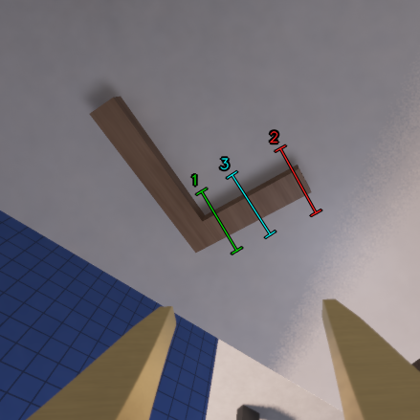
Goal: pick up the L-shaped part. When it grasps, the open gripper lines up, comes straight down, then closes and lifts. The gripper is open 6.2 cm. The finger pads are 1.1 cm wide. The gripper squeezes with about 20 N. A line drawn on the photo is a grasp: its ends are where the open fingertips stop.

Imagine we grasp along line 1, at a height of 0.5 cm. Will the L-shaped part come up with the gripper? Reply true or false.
true
